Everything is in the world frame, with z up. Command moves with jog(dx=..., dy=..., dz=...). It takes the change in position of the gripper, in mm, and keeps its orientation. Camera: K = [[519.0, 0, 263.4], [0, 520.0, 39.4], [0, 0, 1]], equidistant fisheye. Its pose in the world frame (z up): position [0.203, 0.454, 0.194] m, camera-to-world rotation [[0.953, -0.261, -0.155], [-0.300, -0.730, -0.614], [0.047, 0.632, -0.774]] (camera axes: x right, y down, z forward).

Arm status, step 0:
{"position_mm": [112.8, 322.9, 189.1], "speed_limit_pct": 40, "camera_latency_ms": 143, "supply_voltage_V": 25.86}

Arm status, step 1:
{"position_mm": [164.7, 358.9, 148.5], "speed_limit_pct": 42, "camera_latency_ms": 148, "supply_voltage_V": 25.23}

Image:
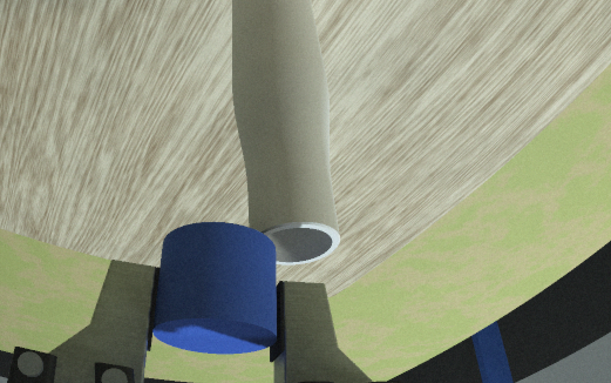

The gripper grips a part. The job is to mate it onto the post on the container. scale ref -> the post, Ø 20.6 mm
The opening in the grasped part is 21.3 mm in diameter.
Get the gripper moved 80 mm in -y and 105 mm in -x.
jog(dx=-105.0, dy=-80.0, dz=0.0)
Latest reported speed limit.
42%
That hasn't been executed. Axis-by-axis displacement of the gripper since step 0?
[51.9, 36.0, -40.6]
